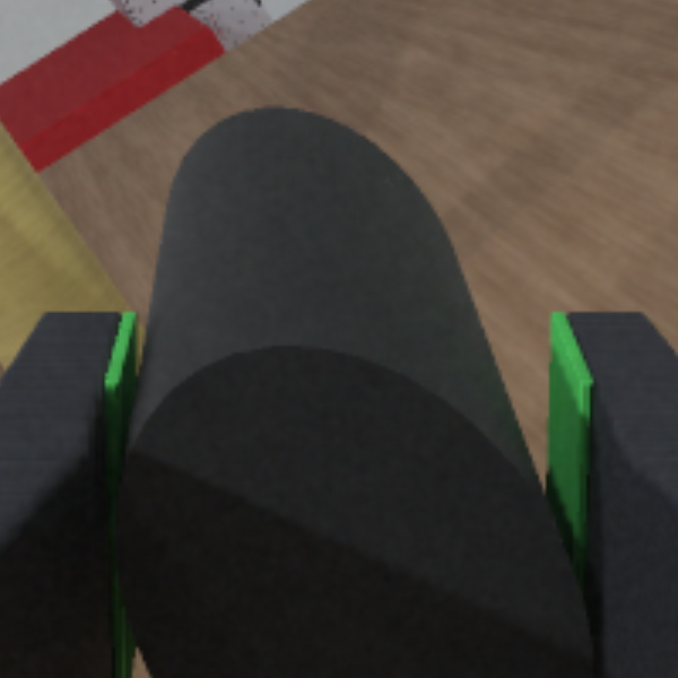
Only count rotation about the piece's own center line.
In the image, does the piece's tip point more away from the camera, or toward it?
Away

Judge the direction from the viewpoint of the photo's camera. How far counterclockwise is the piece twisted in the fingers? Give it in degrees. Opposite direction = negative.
30.9

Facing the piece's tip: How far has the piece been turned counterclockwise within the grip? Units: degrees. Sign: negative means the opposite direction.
-30.9

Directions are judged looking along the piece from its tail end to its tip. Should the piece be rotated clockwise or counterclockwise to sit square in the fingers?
Clockwise
